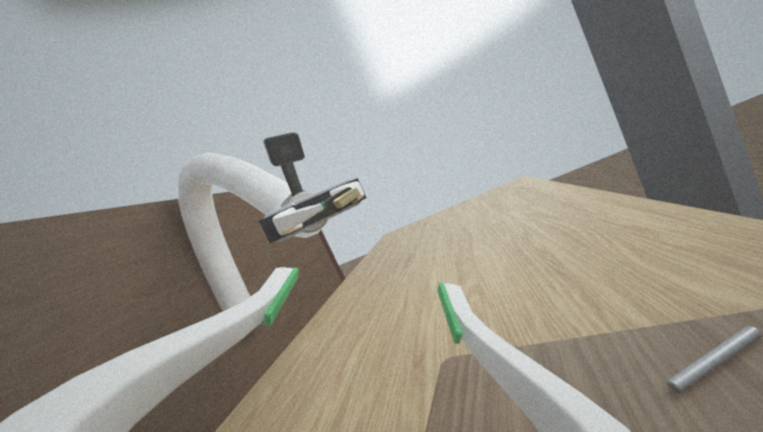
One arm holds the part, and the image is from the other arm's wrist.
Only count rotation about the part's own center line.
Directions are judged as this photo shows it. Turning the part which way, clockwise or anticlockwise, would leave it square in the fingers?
Clockwise

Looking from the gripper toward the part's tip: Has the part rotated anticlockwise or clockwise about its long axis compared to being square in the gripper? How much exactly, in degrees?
Clockwise, 9 degrees

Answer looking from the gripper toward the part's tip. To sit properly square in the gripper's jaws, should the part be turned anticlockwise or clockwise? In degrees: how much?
Anticlockwise, 9 degrees

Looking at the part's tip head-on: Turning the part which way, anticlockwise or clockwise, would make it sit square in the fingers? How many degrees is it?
Clockwise, 9 degrees
